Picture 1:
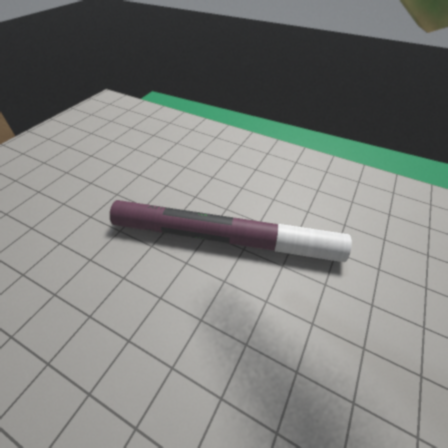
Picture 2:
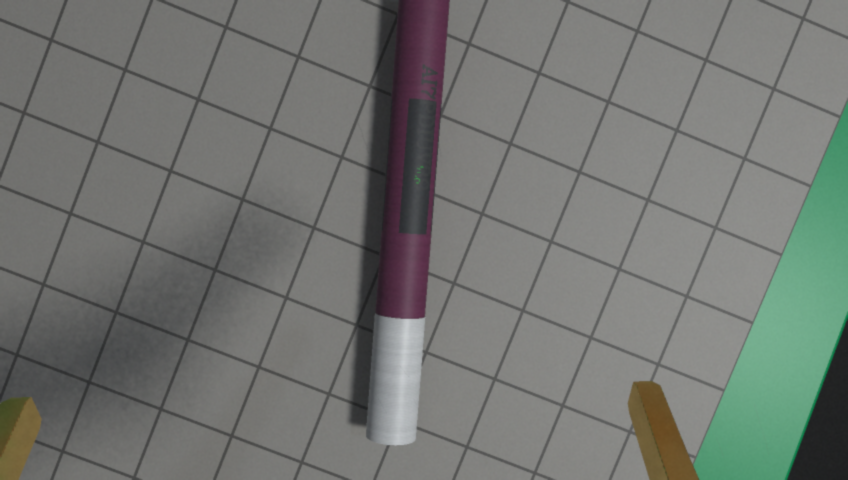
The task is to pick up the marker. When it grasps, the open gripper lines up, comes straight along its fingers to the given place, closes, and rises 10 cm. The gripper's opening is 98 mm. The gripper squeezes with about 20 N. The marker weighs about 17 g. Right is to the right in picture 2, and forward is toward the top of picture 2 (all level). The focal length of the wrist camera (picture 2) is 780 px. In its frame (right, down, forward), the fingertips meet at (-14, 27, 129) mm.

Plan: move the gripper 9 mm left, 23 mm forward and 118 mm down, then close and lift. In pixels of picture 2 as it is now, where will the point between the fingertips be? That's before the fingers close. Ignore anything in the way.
(335, 227)

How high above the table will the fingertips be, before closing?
10 mm

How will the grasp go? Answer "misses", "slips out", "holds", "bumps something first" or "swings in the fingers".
holds

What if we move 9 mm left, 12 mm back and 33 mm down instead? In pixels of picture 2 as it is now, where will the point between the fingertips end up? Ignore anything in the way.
(304, 414)
